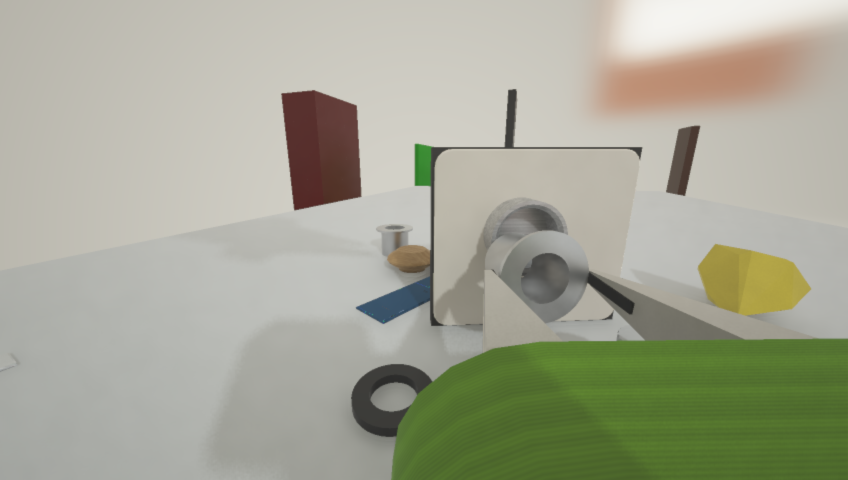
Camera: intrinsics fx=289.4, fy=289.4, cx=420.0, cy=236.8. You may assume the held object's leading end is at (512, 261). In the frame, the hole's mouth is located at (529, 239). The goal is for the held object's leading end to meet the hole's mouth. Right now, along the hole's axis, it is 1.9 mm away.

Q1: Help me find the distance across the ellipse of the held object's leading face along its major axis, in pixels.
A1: 58 px
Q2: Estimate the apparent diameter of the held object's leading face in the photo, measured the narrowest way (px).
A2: 52 px
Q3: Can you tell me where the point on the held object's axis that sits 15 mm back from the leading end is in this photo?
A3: (528, 269)
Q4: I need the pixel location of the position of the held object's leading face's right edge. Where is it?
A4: (538, 259)
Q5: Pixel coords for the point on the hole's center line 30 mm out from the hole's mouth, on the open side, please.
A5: (562, 259)
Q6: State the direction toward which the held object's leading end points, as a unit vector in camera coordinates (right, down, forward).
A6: [-0.16, -0.17, 0.97]
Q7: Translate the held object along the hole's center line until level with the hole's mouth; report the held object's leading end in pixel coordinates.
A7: (510, 259)
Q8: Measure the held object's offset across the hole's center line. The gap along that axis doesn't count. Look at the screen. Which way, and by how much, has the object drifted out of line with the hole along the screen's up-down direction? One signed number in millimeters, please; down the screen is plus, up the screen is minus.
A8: +10.2 mm
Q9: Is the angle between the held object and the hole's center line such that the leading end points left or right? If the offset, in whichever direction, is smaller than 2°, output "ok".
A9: left
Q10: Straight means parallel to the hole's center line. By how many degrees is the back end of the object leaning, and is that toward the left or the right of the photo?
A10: 6°, toward the right.
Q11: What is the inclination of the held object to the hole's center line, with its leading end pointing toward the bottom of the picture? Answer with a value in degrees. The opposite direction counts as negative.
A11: +4
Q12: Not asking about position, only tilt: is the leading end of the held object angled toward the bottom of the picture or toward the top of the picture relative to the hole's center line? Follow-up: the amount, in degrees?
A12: down, 4°
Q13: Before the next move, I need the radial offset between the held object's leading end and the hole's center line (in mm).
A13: 13.4 mm
